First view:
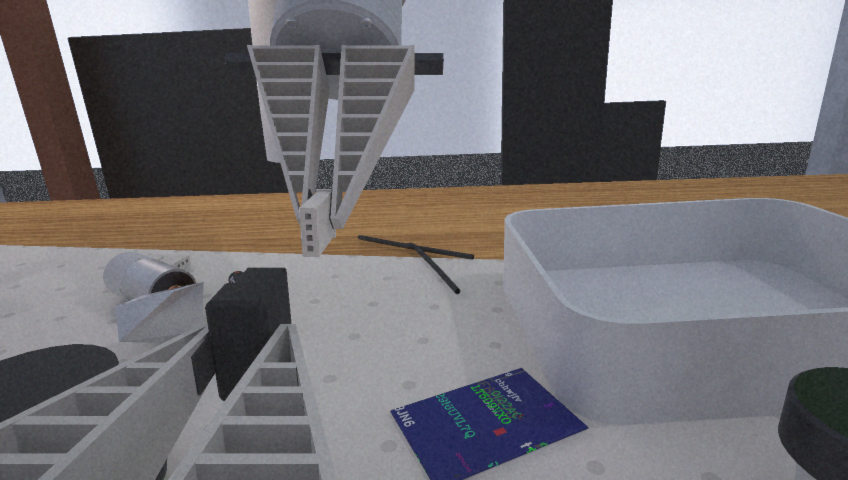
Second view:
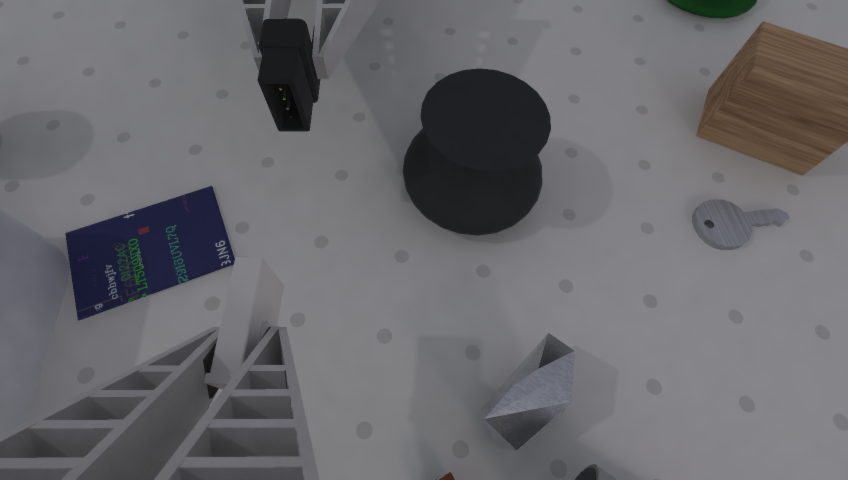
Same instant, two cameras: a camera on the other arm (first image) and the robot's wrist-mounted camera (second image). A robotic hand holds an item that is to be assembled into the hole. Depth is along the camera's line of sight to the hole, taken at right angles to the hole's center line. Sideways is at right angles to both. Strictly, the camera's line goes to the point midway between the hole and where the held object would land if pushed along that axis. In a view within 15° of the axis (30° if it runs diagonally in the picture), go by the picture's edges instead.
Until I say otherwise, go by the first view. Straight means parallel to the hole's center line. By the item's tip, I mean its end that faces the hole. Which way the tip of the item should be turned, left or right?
It should be turned to the right.
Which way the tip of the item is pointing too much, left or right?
It points too much to the left.
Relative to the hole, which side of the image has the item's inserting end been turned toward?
Left
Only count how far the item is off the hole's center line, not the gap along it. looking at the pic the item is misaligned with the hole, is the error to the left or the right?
to the left
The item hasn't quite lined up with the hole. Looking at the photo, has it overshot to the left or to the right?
It has overshot to the left.
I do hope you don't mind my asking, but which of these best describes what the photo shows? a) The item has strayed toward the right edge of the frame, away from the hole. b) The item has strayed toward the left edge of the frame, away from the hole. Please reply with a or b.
b
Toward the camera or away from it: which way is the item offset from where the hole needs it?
Toward
